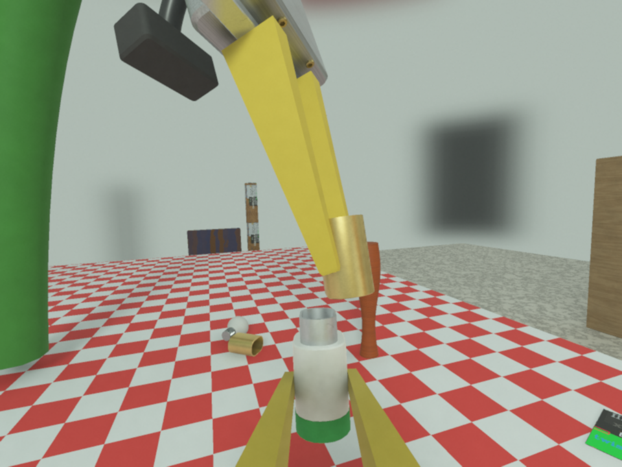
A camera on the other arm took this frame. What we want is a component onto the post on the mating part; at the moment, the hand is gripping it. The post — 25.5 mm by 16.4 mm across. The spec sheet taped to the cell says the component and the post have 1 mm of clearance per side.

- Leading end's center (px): x=348, y=292
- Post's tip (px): x=317, y=313
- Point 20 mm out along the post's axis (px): x=315, y=269
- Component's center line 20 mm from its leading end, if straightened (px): x=346, y=248
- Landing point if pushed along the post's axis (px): x=349, y=311
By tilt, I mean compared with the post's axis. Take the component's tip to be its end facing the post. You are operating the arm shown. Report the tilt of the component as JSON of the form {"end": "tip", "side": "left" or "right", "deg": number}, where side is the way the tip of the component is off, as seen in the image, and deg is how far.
{"end": "tip", "side": "right", "deg": 6}
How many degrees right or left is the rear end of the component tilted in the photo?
6° left.
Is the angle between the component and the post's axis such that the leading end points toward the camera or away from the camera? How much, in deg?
1° away
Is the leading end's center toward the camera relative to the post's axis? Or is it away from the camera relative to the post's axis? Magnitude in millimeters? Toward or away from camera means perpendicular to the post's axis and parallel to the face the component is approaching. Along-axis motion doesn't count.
1.1 mm away
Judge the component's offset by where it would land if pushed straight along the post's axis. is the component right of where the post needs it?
yes
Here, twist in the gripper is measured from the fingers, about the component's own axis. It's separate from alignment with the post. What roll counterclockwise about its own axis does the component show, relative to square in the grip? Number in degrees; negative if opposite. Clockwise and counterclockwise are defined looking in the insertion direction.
+24
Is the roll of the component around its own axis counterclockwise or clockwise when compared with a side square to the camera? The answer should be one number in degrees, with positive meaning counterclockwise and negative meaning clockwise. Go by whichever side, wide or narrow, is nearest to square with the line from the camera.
+8
